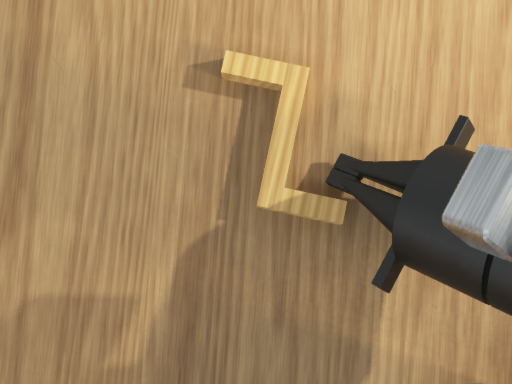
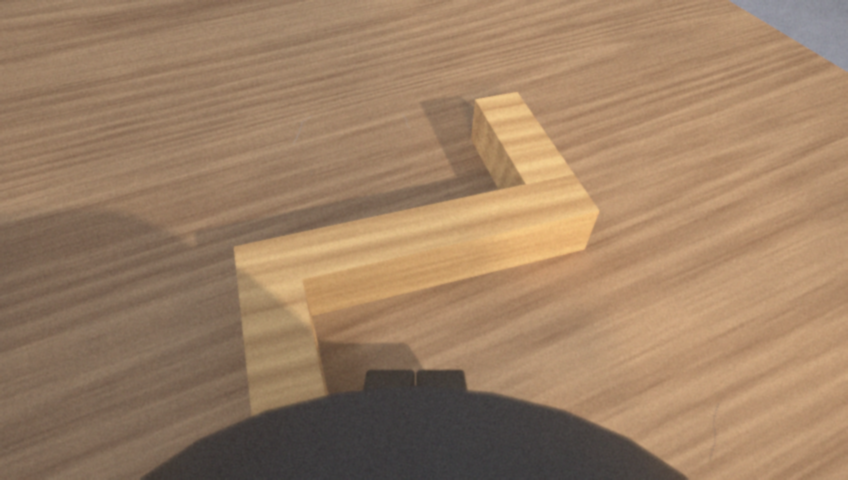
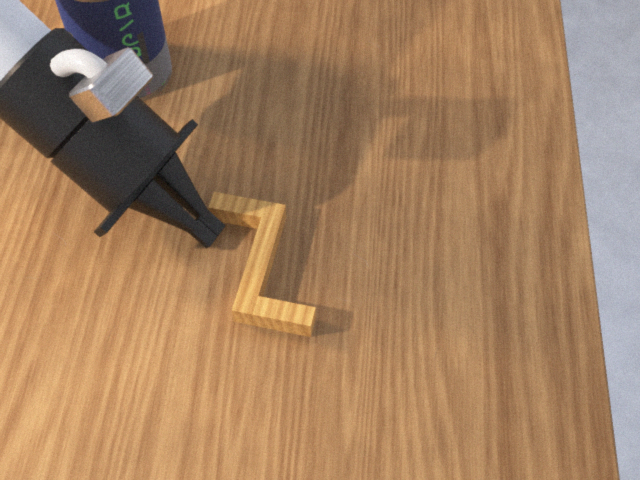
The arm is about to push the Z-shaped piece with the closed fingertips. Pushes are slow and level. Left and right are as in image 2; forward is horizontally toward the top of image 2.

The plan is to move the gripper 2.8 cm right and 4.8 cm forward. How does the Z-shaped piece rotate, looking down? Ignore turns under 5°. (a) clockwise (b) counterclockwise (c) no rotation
b

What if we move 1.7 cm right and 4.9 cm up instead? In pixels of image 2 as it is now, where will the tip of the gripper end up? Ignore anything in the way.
[531, 239]

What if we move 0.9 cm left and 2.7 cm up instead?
[363, 317]

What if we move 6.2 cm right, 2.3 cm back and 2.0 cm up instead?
[800, 466]
